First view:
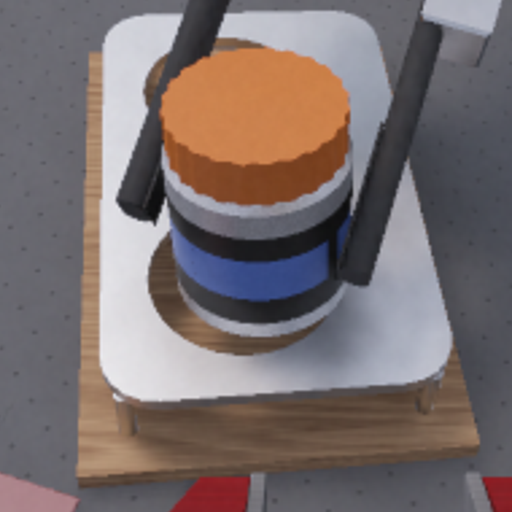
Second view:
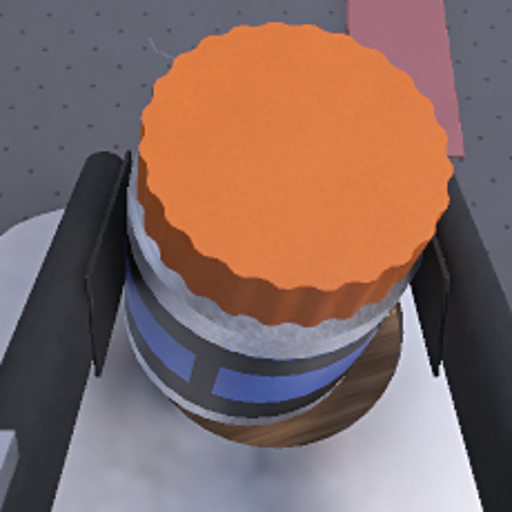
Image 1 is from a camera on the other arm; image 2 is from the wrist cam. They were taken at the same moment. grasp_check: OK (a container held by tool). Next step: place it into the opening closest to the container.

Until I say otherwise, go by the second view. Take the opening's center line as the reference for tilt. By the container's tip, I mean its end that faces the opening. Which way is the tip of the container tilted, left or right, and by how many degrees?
Left, 5 degrees
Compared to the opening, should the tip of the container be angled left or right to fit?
Right.
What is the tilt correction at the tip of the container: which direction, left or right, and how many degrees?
Right, 5°
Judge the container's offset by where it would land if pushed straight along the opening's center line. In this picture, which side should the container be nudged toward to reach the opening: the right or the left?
It should be nudged toward the right.
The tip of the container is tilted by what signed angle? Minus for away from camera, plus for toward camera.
-3°
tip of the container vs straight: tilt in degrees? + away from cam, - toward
+3°
